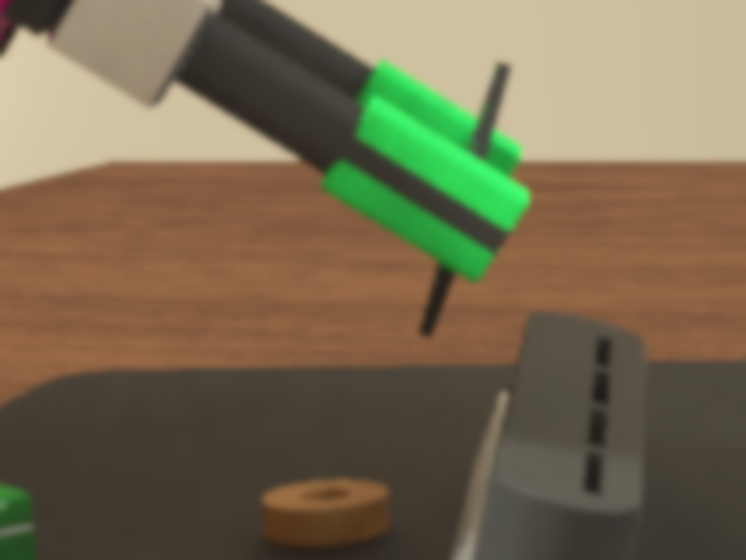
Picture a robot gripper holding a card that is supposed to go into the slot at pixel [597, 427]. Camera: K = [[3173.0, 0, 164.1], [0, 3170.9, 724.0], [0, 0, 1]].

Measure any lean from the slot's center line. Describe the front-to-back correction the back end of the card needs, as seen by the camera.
Leaning toward the camera
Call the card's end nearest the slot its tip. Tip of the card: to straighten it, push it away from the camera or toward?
Away
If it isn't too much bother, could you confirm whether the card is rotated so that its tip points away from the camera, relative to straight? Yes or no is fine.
No
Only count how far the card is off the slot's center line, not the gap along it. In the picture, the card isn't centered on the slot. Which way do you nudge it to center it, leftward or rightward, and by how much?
Rightward, 25.6 mm
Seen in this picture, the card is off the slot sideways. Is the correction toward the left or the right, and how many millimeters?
Toward the right, 25.6 mm
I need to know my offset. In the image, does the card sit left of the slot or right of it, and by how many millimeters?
Left of it, 25.6 mm
